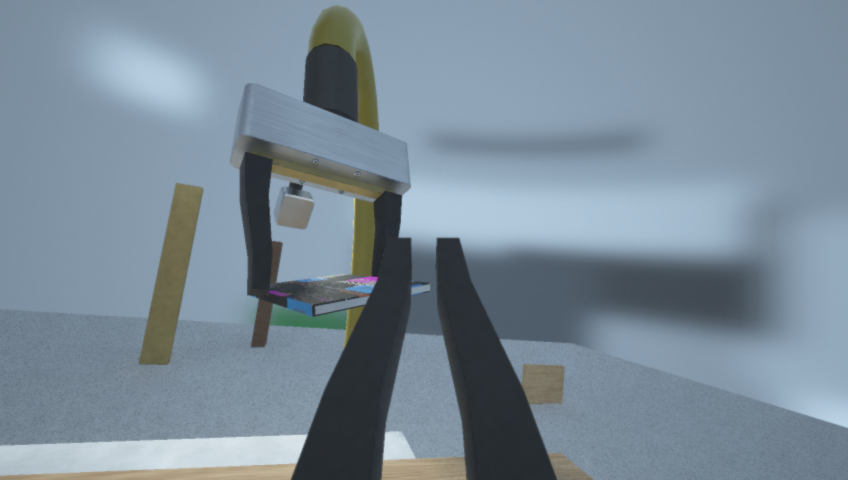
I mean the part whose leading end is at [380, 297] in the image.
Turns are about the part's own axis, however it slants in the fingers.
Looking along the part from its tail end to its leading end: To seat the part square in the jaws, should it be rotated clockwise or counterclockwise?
counterclockwise
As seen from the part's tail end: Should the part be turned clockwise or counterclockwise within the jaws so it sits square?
counterclockwise
